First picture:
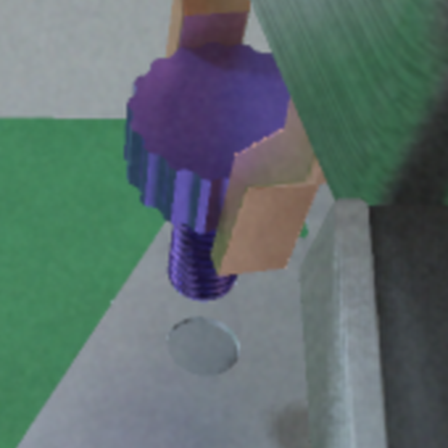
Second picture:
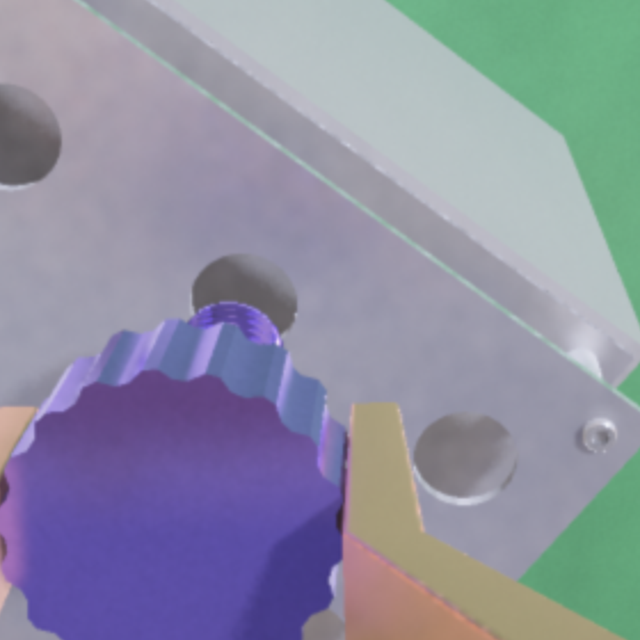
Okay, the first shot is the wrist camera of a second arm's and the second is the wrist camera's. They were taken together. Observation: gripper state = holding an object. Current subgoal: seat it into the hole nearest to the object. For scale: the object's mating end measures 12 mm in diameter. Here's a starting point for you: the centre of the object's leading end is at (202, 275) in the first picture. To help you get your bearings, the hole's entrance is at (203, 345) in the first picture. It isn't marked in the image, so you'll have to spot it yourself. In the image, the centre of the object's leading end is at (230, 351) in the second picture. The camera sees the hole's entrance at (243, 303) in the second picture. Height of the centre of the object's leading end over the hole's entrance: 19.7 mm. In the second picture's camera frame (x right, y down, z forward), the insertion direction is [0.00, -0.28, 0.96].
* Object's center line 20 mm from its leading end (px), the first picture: (213, 195)
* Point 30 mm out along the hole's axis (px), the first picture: (231, 237)
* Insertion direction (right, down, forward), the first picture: [-0.05, 0.59, 0.81]
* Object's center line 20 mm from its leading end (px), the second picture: (203, 433)
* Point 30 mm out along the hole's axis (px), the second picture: (211, 423)
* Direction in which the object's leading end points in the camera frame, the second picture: [0.01, -0.22, 0.98]
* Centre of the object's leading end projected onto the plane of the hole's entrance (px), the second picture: (249, 280)
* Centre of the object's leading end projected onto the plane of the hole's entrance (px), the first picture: (185, 344)

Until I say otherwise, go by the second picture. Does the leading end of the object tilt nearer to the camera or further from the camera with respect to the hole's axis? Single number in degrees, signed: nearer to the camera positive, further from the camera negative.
-3

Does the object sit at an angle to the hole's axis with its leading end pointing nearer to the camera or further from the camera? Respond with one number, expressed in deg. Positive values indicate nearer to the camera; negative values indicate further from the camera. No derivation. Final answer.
-3

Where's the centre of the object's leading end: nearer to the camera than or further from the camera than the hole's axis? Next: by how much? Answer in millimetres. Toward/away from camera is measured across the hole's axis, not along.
3.3 mm nearer

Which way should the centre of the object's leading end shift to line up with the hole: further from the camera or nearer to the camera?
Further

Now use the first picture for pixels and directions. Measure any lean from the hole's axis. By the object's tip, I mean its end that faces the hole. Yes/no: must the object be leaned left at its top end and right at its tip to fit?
no

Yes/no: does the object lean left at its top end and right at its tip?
yes

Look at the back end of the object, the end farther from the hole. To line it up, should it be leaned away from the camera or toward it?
Away

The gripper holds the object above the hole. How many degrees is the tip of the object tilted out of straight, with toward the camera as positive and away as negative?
-2°
